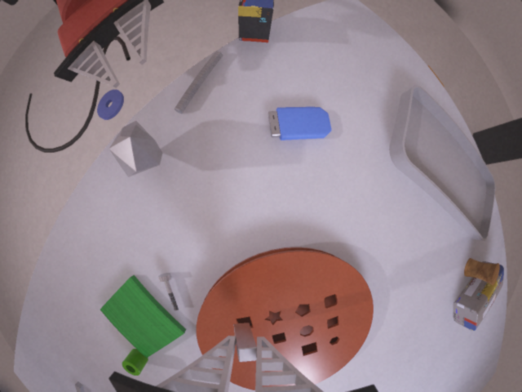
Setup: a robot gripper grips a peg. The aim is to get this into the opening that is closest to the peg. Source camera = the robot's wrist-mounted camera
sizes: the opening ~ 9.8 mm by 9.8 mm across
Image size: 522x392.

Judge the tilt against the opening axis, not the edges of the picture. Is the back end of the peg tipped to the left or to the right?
right

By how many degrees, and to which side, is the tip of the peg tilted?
7° to the left

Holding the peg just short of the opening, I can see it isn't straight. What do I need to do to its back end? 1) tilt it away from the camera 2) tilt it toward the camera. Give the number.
1

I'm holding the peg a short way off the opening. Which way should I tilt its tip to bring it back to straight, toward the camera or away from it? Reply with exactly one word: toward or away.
toward

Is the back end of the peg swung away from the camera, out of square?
No

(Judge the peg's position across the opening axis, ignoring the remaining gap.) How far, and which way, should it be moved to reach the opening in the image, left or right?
1.9 mm right

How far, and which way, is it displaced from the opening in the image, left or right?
1.9 mm left

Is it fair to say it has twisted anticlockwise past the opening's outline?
No

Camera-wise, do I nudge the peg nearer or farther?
farther

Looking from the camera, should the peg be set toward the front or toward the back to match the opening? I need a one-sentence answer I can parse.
It should be set toward the back.
